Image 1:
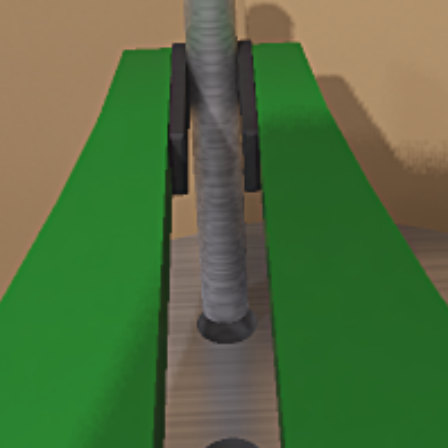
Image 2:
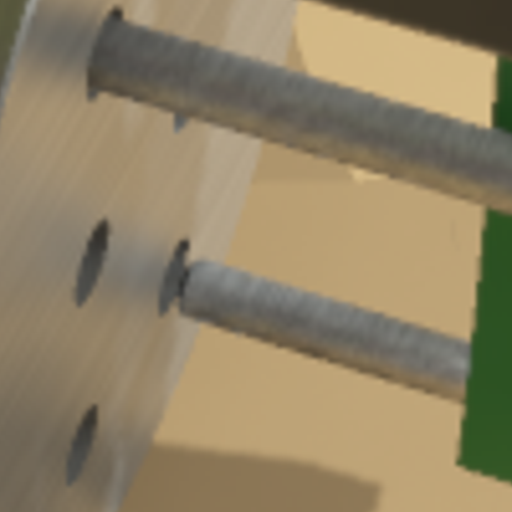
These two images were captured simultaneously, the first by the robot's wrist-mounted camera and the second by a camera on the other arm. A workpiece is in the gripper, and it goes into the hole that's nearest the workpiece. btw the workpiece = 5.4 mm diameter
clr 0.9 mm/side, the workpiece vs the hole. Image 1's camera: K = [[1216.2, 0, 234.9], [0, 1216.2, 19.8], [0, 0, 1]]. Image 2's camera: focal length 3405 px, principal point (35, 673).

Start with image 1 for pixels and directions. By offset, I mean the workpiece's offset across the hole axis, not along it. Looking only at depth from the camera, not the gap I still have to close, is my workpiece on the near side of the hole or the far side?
It's on the far side.
